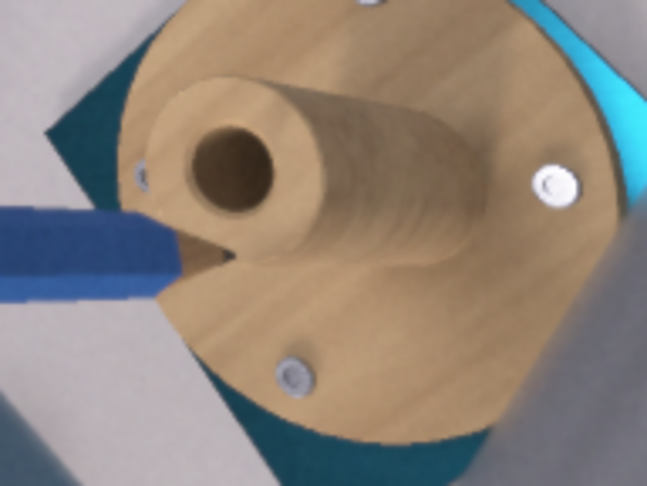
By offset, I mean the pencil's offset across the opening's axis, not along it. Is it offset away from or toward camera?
Toward

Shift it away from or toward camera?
Away

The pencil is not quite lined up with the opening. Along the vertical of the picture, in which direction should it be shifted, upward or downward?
Upward

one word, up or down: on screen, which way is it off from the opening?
down

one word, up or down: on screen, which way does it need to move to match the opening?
up
